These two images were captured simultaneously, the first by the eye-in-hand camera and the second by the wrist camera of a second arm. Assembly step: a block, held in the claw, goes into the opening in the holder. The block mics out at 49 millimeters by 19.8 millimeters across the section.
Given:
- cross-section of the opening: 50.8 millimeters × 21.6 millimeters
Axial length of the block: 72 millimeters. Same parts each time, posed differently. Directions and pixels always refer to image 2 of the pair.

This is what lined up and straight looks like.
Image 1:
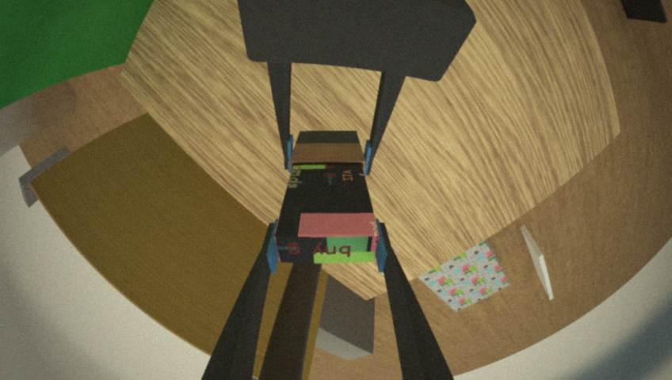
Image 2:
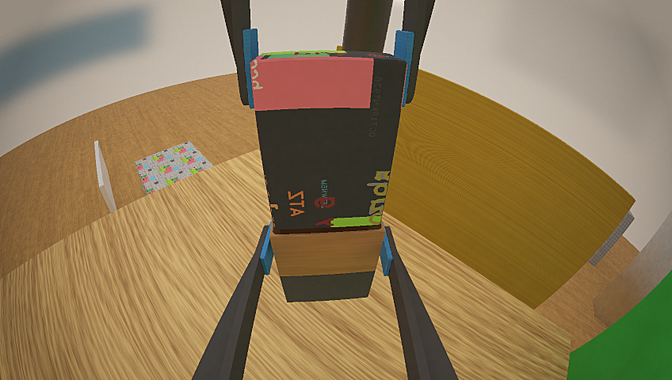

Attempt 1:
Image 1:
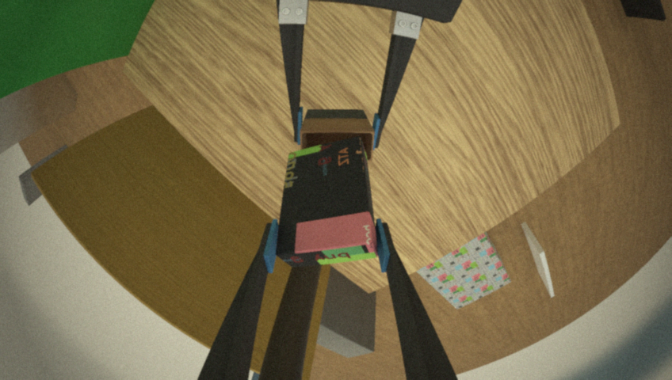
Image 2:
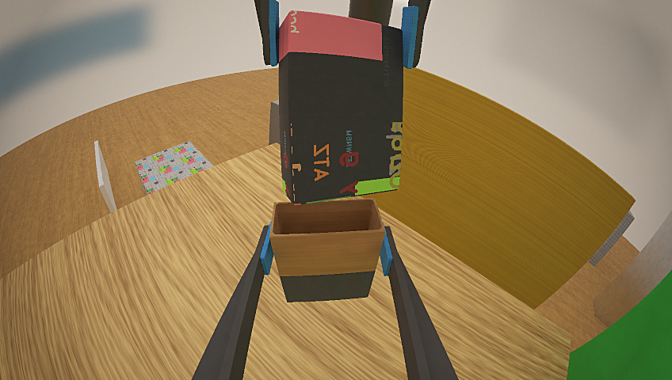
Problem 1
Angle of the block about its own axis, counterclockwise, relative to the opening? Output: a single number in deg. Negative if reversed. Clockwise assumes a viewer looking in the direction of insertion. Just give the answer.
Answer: 18

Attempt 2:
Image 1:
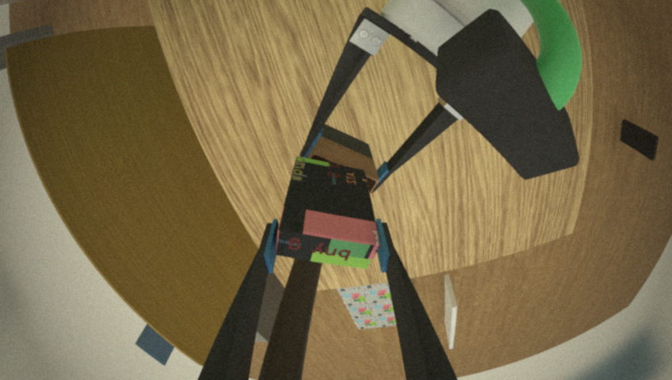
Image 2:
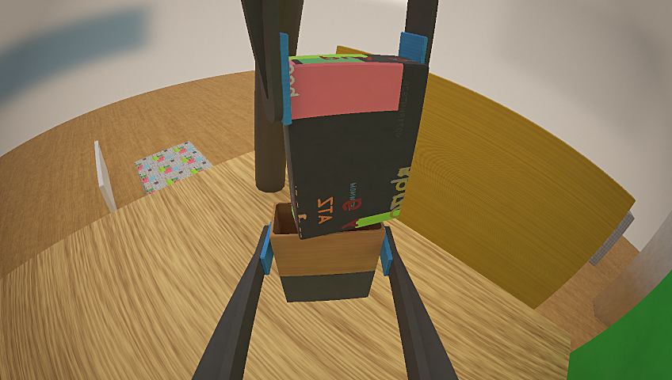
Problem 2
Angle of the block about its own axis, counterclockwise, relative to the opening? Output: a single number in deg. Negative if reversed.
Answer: 12
